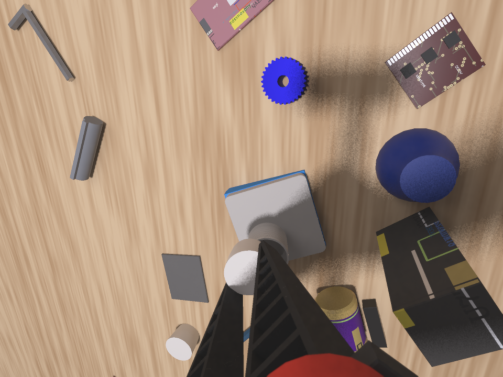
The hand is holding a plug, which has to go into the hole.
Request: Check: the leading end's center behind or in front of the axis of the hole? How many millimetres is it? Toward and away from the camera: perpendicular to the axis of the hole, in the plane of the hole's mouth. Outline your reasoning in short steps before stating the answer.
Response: Leading end at (249, 255), hole at (266, 258)
Gap along the axis ≈ 10.9 mm
Pushed straight in, it lands at (250, 248)
Its miss has a component of 7.9 px toward the viewer
Scale that way ≈ 1.24 px/mm
Offset = 7.9 / 1.24 = 6.4 mm
So: 6.4 mm in front
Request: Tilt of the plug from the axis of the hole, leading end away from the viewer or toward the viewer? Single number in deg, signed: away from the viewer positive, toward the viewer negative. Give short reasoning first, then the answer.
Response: If it were straight, the plug would be seen about 28° from end-on
It's seen about 28° from end-on
Its rear end leans 28 - 28 = 0°
So: 0
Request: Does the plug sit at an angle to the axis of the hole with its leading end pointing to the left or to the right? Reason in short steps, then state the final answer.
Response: Leading end at (249, 255)
20 mm back along its center line: (249, 271)
If it were straight, that would be at (247, 271)
The difference has a component of 1.6 px to the right
At about 1.6 px/mm, that's 1.6 / 1.6 = 1.0 mm
Its rear end leans asin(1.0 / 20) = 3° that way, so its leading end points to the left
So: Left
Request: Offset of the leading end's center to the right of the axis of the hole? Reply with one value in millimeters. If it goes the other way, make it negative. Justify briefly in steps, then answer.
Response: Leading end at (249, 255), hole at (266, 258)
Gap along the axis ≈ 10.9 mm
Pushed straight in, it lands at (250, 248)
Its miss has a component of 16.6 px to the left
Scale that way ≈ 1.37 px/mm
Offset = 16.6 / 1.37 = 12.1 mm
So: -12.1
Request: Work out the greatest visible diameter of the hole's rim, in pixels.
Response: 41
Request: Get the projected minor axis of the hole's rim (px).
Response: 36
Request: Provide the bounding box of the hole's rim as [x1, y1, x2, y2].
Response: [246, 239, 287, 275]
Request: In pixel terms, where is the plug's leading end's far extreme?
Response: (248, 272)
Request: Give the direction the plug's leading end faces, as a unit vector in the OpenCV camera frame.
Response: [0.02, -0.26, 0.97]
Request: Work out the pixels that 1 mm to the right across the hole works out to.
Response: 1.4
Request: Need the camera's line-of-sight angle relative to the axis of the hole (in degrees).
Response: 28
